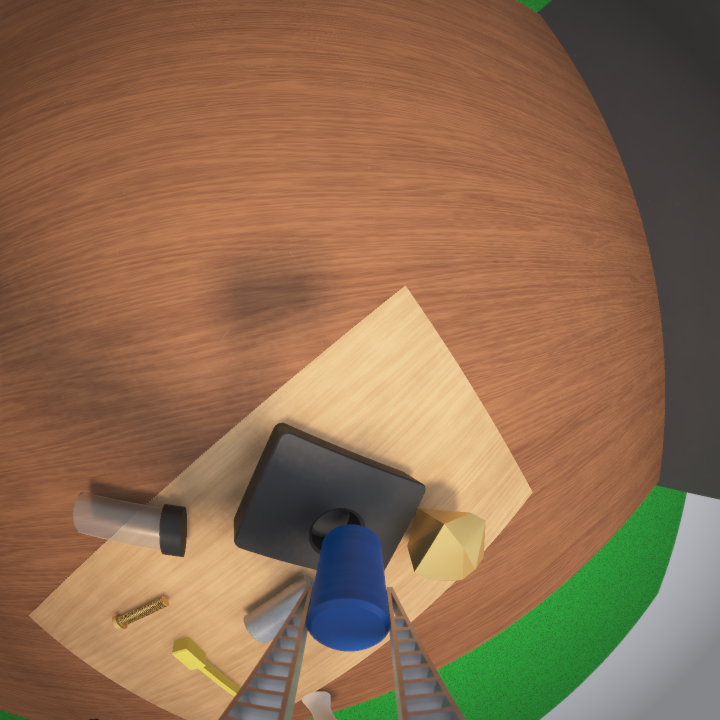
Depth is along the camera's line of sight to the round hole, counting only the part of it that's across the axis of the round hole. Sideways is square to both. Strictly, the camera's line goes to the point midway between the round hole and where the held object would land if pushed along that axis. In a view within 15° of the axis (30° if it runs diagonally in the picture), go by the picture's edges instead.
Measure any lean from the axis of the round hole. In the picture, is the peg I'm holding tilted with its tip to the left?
No
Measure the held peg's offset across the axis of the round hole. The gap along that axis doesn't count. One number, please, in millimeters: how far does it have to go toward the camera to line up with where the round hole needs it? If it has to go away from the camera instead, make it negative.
-4.8 mm
